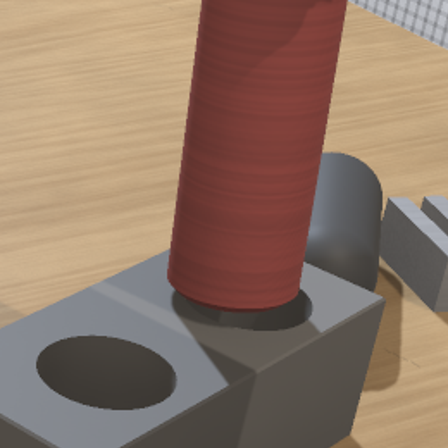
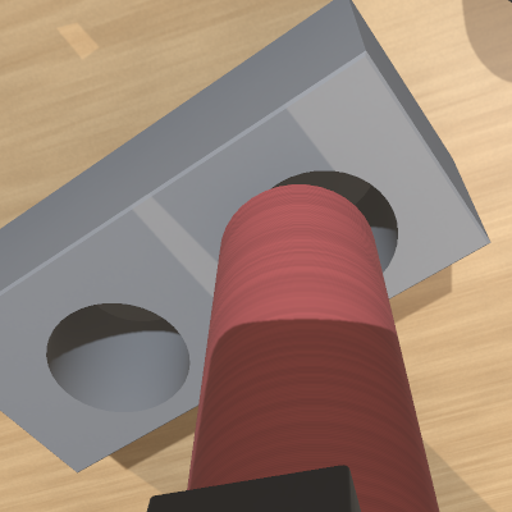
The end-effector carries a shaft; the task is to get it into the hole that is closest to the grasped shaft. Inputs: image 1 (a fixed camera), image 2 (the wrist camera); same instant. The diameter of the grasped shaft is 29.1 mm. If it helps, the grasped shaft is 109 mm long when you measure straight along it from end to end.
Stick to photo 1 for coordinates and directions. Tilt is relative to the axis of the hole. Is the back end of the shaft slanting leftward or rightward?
It slants leftward.
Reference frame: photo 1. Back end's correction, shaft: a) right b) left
a
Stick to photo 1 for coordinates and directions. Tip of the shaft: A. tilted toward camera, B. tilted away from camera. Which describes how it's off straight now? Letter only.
A
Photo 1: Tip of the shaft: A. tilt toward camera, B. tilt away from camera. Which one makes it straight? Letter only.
B
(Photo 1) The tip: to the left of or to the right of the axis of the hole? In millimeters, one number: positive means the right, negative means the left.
-4
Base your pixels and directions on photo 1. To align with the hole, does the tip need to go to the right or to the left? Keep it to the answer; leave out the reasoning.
Right
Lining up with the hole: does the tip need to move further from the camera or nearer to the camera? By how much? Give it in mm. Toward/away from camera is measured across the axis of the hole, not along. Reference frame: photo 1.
3 mm further
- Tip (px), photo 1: [231, 289]
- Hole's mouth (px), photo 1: [247, 297]
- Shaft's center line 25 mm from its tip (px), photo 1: [246, 184]
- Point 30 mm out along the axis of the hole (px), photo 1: [273, 177]
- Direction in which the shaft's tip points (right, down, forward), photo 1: [-0.02, 0.88, 0.48]
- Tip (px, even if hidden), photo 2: [297, 251]
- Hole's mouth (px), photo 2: [321, 239]
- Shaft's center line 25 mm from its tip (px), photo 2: [301, 322]
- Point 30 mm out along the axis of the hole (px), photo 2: [333, 337]
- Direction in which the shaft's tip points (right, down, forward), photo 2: [-0.03, -0.46, 0.89]
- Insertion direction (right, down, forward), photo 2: [-0.05, -0.54, 0.84]
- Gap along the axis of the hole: 3 mm
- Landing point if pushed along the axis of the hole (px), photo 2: [297, 243]
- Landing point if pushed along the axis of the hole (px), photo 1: [228, 300]
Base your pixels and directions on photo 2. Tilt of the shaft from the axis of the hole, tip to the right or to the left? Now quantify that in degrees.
0.5° right
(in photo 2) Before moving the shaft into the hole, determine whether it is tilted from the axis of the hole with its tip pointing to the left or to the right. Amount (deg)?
0.5° right
